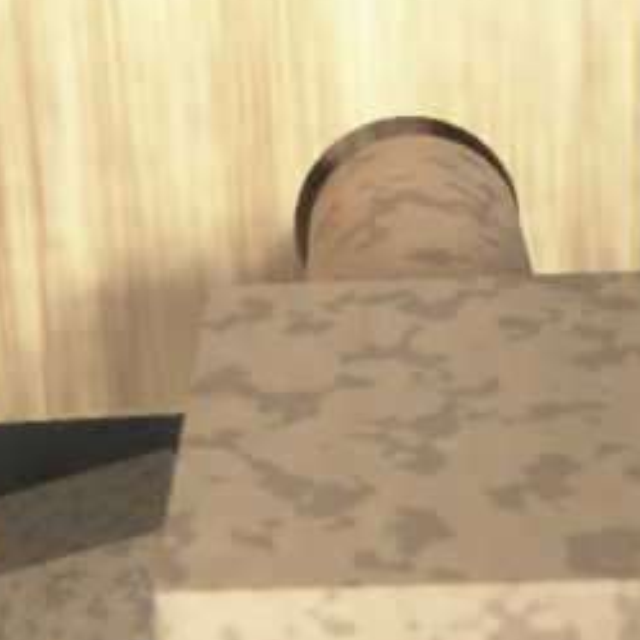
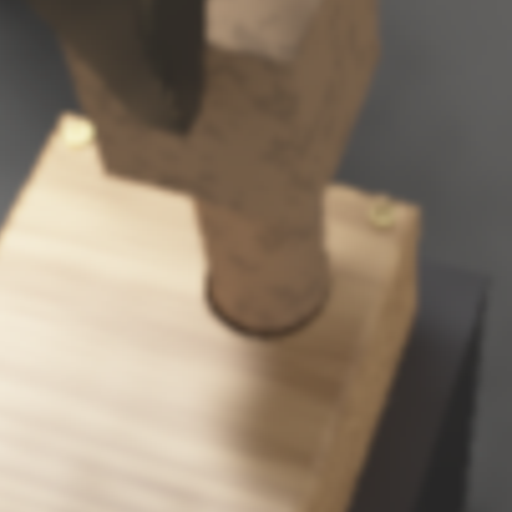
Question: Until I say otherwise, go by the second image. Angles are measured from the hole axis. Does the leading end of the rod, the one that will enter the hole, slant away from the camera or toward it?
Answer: away
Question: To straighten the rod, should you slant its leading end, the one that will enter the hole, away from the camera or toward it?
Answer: toward
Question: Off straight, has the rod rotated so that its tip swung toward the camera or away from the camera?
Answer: Away from the camera
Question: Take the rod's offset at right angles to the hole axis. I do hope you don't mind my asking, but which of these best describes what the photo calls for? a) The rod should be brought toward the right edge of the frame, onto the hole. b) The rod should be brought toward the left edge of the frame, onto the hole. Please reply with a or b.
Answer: b
